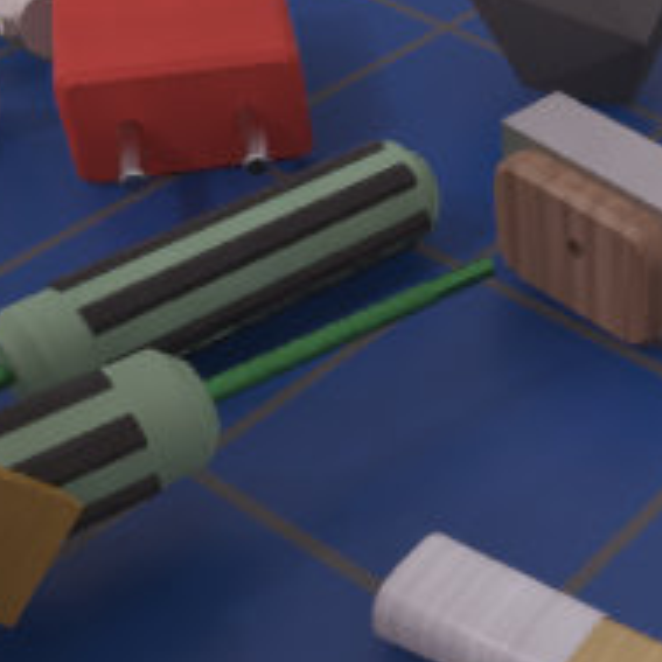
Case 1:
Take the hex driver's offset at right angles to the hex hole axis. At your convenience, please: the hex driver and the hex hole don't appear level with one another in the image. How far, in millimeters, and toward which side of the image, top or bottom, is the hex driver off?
Toward the top, 5 mm
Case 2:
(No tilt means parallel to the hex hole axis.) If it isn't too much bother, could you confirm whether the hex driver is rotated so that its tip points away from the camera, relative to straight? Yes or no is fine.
No
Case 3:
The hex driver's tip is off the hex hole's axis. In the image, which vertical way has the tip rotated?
Down
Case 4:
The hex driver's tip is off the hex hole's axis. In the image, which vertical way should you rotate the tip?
Up
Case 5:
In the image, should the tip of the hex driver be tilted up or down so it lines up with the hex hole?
up
